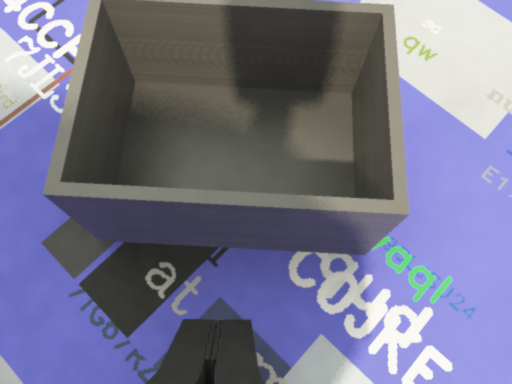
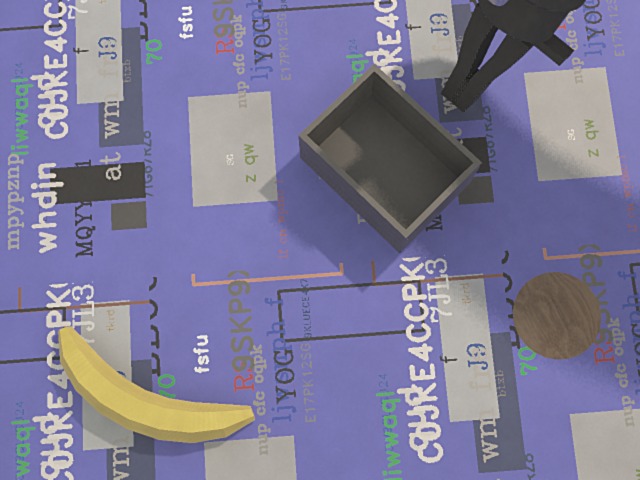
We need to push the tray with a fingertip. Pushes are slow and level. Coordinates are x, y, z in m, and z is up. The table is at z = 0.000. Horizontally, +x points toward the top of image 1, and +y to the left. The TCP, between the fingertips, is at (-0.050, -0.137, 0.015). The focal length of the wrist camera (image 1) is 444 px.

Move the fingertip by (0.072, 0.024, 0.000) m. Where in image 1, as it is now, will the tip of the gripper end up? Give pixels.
(158, 146)

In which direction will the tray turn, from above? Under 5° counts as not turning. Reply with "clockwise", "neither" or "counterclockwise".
clockwise

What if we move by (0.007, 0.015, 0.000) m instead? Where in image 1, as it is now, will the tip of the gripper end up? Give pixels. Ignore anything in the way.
(169, 326)
